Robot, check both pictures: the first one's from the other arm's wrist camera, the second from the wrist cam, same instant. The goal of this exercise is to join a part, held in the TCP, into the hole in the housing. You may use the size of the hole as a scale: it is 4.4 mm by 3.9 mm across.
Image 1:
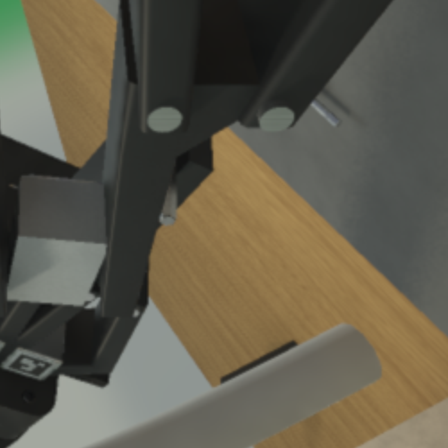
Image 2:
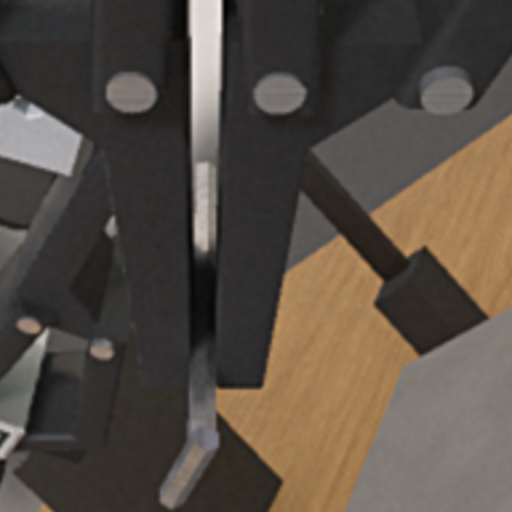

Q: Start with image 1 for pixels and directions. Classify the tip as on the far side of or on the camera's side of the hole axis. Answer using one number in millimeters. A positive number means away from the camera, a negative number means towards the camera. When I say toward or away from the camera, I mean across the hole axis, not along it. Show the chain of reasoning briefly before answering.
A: Tip at (167, 221), hole at (41, 213)
Gap along the axis ≈ 0.9 mm
Pushed straight in, it lands at (168, 224)
Its miss has a component of 15.1 px away from the camera
Scale that way ≈ 2.52 px/mm
Offset = 15.1 / 2.52 = 6.0 mm
So: 6.0
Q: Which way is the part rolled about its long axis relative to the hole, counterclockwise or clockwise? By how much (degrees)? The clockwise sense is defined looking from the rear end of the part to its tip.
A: Unclear from this view: probably between 5° clockwise and 33° counterclockwise. I'd look again from closer, or from another side.
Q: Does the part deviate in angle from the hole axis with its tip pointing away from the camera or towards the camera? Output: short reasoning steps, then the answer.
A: Tip at (167, 221)
10 mm back along its center line: (168, 187)
If it were straight, that would be at (164, 184)
The difference has a component of 3.0 px away from the camera
At about 2.59 px/mm, that's 3.0 / 2.59 = 1.2 mm
Its rear end leans asin(1.2 / 10) = 7° that way, so its tip points towards the camera
So: towards
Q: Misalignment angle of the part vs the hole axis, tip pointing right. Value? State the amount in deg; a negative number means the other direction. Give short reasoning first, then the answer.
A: Tip at (167, 221)
10 mm back along its center line: (168, 187)
If it were straight, that would be at (164, 184)
The difference has a component of 3.7 px right
At about 4.4 px/mm, that's 3.7 / 4.4 = 0.8 mm
Its rear end leans asin(0.8 / 10) = 5° that way, so its tip points left
So: -5
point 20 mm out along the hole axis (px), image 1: (43, 142)
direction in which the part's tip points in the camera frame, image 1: [-0.11, 0.79, -0.60]
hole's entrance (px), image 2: (27, 107)
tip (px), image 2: (204, 168)
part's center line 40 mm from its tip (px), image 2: (202, 393)
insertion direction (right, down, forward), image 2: [0.14, -0.84, 0.52]
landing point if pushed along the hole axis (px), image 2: (205, 164)
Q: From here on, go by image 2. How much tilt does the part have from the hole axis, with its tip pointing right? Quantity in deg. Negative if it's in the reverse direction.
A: -7
